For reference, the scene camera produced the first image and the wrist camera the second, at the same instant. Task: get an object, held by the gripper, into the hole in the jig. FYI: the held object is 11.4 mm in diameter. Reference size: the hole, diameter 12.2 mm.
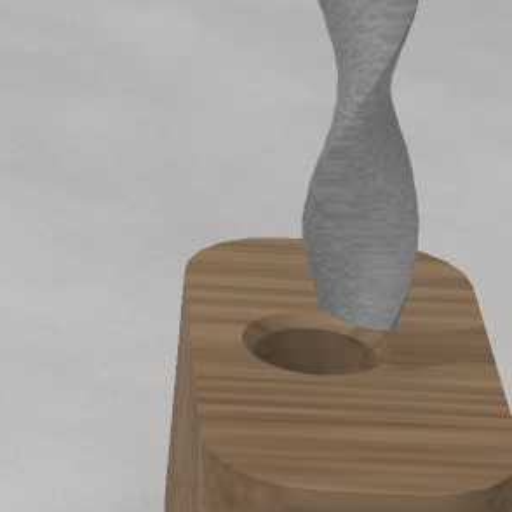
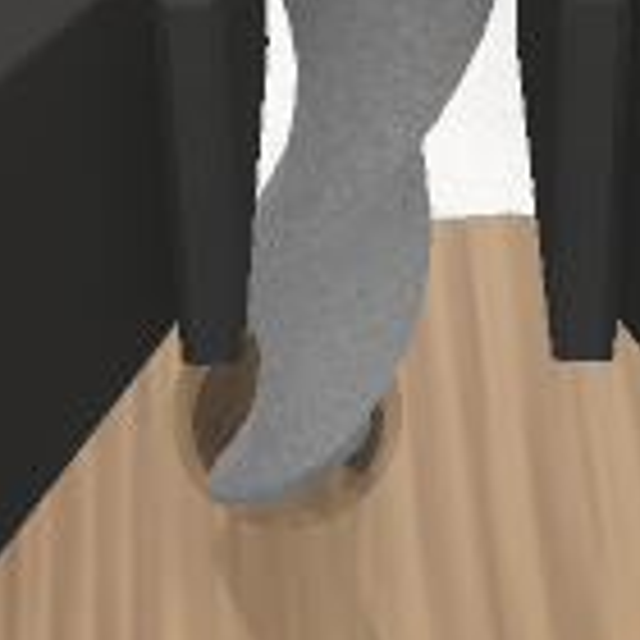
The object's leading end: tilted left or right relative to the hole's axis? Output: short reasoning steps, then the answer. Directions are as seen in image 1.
Leading end at [357, 314]
30 mm back along its center line: [366, 16]
If it were straight, that would be at [390, 27]
The difference has a component of 25.8 px left
At about 10.64 px/mm, that's 25.8 / 10.64 = 2.4 mm
Its rear end leans asin(2.4 / 30) = 5° that way, so its leading end points right
=> right
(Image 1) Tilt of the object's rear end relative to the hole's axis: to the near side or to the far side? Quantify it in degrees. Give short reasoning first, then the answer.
Leading end at [357, 314]
30 mm back along its center line: [366, 16]
If it were straight, that would be at [390, 27]
The difference has a component of 11.9 px to the far side
At about 3.49 px/mm, that's 11.9 / 3.49 = 3.4 mm
Its rear end leans asin(3.4 / 30) = 7° that way, so its leading end points to the near side
=> far side, 7°
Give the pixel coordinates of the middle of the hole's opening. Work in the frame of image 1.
[316, 343]
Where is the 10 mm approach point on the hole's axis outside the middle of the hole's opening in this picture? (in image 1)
[326, 251]
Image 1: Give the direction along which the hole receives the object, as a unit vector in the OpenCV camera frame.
[-0.02, 0.89, 0.45]
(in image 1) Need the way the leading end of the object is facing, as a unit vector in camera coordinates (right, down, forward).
[0.04, 0.94, 0.34]
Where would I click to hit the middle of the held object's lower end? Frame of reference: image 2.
[290, 449]
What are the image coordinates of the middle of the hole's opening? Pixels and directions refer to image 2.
[286, 410]
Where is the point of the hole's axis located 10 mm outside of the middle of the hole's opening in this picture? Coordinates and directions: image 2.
[278, 346]
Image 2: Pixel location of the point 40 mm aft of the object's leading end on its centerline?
[352, 73]
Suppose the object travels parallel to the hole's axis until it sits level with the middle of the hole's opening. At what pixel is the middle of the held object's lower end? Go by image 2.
[293, 469]
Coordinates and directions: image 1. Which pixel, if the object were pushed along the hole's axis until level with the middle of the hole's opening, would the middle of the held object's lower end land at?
[354, 344]
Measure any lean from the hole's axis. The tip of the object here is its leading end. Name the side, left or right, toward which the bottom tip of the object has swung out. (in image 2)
left
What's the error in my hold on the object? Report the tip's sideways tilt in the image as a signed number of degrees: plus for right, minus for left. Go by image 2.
-7°
